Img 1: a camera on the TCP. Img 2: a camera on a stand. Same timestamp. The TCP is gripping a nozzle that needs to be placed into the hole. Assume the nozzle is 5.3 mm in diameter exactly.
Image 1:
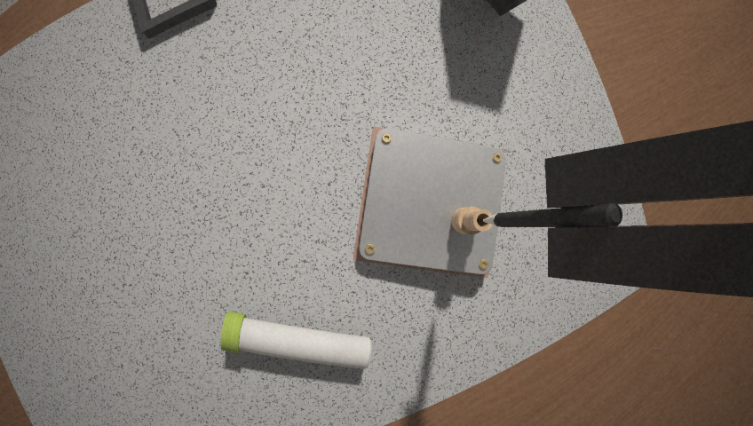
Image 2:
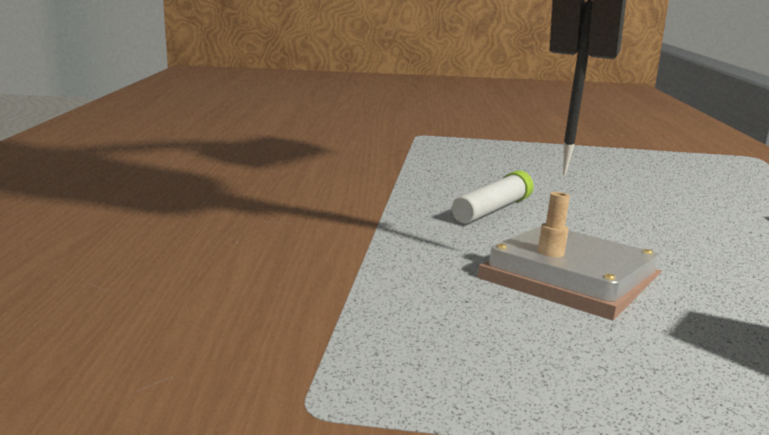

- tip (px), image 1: (484, 220)
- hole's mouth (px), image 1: (483, 220)
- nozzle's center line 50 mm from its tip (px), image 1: (542, 218)
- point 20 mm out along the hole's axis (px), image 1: (499, 219)
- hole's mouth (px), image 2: (560, 194)
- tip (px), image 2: (564, 175)
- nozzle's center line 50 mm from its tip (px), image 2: (579, 76)
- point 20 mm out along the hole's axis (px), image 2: (566, 155)
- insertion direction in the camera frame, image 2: [-0.09, 0.96, 0.26]
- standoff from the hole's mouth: 0.94 cm
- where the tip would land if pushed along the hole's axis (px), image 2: (561, 193)
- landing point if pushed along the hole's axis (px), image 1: (477, 220)

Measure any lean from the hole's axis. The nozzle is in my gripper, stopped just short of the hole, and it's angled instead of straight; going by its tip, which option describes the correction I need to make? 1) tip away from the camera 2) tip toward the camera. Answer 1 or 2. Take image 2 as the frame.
2

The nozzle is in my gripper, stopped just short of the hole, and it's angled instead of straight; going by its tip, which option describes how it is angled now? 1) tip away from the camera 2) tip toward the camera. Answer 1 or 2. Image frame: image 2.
1

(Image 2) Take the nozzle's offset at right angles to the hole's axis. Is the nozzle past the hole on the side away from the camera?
Yes

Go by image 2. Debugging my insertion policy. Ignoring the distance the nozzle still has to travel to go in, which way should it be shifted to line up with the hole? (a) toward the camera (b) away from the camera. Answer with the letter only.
a
